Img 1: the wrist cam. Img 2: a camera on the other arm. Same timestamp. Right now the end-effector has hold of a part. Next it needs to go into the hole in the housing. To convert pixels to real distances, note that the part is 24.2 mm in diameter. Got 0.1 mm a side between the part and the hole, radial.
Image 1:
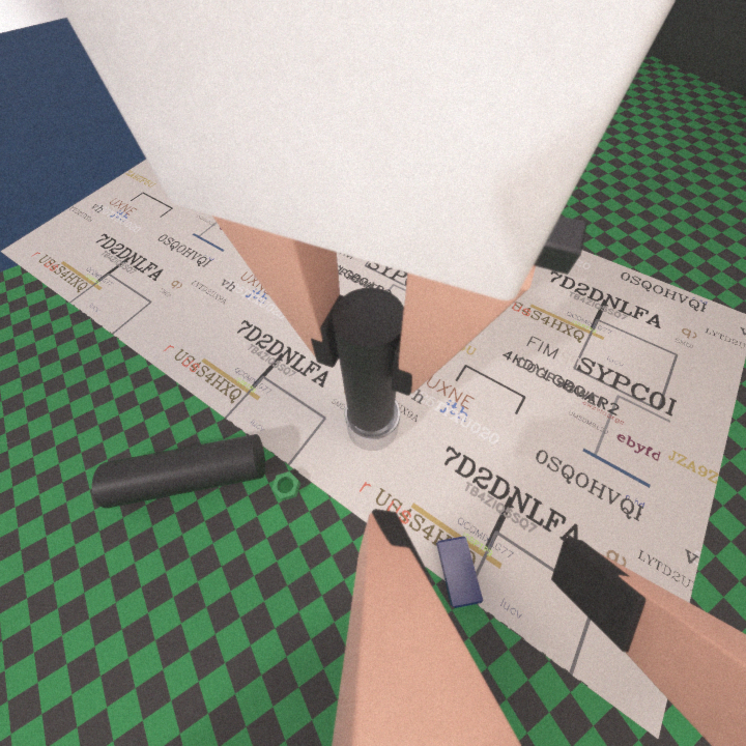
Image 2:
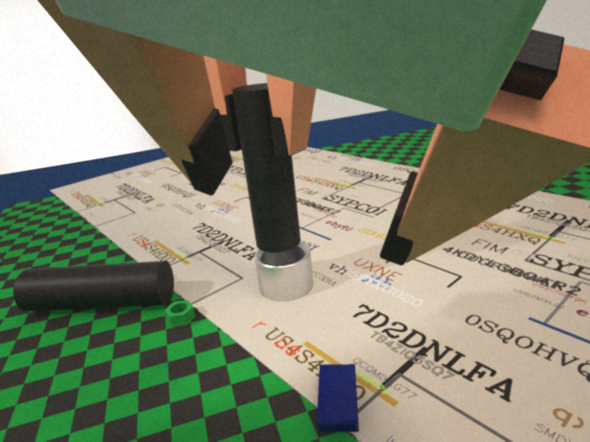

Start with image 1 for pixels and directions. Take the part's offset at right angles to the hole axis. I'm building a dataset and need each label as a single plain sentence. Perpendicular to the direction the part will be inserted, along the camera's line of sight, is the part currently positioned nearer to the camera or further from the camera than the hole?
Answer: It is positioned nearer to the camera.
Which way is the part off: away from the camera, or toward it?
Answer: toward
